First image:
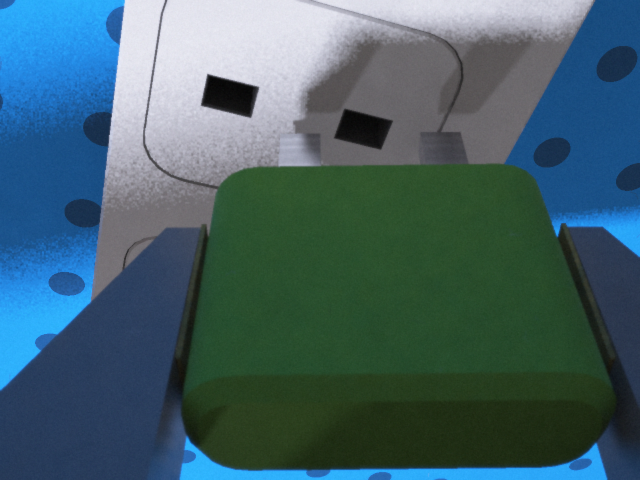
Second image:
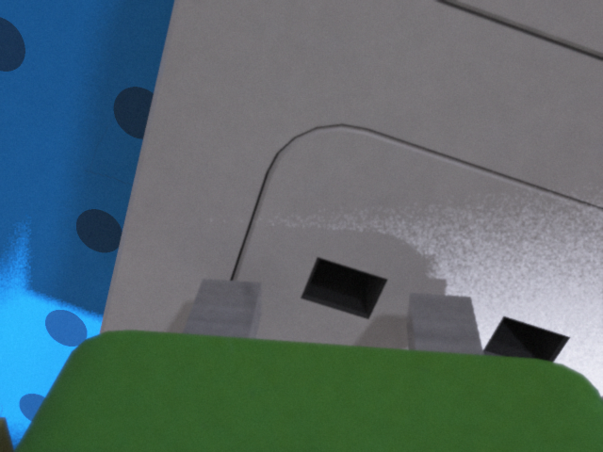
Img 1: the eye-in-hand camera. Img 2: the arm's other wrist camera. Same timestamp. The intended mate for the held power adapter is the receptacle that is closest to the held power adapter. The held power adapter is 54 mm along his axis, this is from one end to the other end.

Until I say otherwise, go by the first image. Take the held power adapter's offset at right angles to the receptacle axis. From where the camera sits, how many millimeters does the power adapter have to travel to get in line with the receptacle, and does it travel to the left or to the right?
11.4 mm, to the left
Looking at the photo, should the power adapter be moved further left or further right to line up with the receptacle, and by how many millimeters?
Further left, 11.4 mm
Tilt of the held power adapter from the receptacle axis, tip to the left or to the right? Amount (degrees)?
Left, 1°
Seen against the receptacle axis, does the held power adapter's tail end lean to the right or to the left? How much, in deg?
Right, 1°
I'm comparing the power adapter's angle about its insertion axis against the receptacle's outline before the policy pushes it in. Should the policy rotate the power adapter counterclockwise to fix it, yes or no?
No.
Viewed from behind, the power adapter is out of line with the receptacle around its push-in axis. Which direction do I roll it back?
Clockwise
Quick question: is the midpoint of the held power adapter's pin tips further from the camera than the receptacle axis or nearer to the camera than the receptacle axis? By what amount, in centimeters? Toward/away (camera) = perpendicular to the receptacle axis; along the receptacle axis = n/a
Further, 0.37 cm
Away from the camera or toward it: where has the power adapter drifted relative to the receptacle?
Away from it
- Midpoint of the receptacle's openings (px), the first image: (297, 113)
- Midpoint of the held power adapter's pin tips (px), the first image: (369, 141)
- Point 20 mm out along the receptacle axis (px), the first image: (293, 190)
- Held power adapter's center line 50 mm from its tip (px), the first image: (394, 402)
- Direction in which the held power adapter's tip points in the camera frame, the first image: [0.00, -0.67, 0.74]
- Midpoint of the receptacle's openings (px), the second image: (435, 317)
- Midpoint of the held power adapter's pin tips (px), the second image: (334, 300)
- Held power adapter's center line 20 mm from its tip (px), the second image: (324, 441)
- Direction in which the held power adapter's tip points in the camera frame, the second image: [0.08, -0.49, 0.87]
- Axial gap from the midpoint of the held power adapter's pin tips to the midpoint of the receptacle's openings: 0.29 cm
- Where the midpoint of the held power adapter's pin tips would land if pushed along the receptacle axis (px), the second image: (335, 285)
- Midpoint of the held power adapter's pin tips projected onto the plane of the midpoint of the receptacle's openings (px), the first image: (368, 131)
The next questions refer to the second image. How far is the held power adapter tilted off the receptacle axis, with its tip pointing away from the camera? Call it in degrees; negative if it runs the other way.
0
